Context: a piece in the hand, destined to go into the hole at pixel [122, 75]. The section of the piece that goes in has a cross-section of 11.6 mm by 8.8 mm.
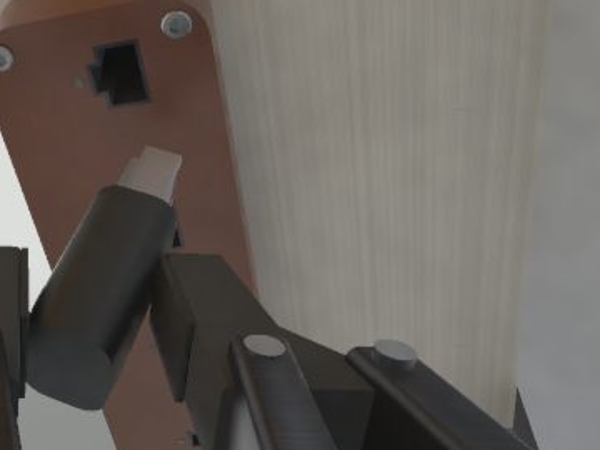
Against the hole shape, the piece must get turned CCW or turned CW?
CCW
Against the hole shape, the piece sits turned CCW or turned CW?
CW
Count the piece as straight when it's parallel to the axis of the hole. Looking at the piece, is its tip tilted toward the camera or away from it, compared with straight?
toward
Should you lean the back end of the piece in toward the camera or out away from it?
toward
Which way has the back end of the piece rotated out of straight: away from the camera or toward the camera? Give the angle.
Away from the camera, 4.6°
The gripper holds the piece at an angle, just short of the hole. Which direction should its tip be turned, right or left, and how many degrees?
Left, 13.8 degrees
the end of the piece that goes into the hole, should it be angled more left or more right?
left
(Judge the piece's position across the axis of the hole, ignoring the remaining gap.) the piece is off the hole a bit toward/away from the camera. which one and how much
away, 11 mm
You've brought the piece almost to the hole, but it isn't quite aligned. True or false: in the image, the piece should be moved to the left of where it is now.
True
